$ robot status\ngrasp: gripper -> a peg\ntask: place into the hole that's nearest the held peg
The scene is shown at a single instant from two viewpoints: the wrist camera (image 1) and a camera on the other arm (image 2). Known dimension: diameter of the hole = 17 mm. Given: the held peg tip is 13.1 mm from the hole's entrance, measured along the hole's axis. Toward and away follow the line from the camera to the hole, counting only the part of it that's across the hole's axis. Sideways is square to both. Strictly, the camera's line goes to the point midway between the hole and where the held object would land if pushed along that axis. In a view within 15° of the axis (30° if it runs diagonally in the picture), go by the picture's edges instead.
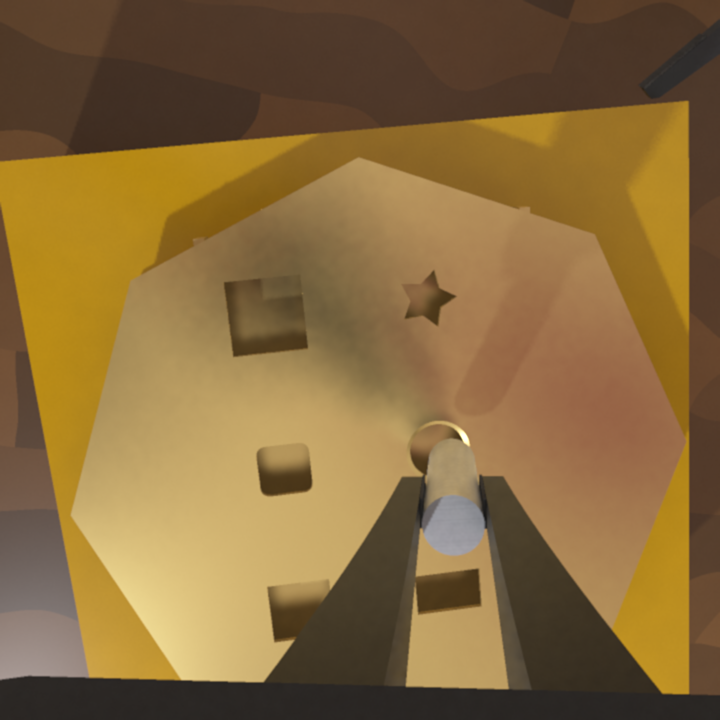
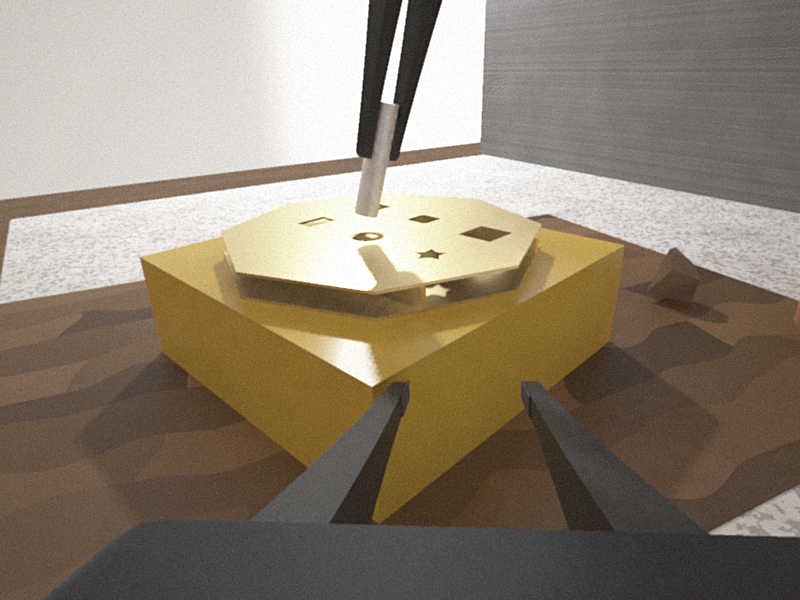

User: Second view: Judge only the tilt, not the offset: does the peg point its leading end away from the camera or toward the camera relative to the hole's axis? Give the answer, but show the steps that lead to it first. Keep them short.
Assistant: If it were straight, the peg would be seen about 75° from end-on
It's seen about 78° from end-on
Its rear end leans 78 - 75 = 3° away from the camera, so its leading end points toward the camera
Answer: toward

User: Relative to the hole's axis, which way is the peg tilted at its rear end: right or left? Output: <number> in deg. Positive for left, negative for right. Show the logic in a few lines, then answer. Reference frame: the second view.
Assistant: Leading end at (366,214)
50 mm back along its center line: (383,119)
If it were straight, that would be at (361,117)
The difference has a component of 22.1 px right
At about 1.97 px/mm, that's 22.1 / 1.97 = 11.2 mm
Its rear end leans asin(11.2 / 50) = 13° that way, so its leading end points left
Answer: -13

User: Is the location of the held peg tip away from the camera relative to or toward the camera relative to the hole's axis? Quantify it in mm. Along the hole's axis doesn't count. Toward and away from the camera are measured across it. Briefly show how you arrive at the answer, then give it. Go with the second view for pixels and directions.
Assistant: The second view: leading end at (366,214), hole at (367,236)
The first view: leading end at (451,461), hole at (438,451)
Let g be the gap along the axis, d the offset away from the second view's camera, and s the offset to the right in the second view
s ≈ -0.2 mm
In the second view it looks 11.9 mm out along the axis: 0.96 g + 0.3 d = 11.9
In the first view it looks 1.9 mm across the axis (right is positive): -0.92 d - 0.4 s = 1.9
Solving: g = 13.0 mm, d = -2.0 mm
Answer: toward, 2.0 mm

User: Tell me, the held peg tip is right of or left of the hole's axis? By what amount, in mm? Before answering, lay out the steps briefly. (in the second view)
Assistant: Leading end at (366,214), hole at (367,236)
Gap along the axis ≈ 13.1 mm
Pushed straight in, it lands at (367,237)
Its miss has a component of 0.4 px left
Scale that way ≈ 1.8 px/mm
Offset = 0.4 / 1.8 = 0.2 mm
Answer: left, 0.2 mm
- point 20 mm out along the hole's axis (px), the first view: (452,474)
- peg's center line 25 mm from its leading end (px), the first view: (452,484)
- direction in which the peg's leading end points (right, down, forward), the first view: [0.11, -0.10, 0.99]
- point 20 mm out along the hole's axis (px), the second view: (365,201)
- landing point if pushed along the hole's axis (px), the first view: (442,446)

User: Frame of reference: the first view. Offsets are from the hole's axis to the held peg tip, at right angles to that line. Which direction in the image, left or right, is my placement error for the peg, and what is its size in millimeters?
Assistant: Right, 2.0 mm
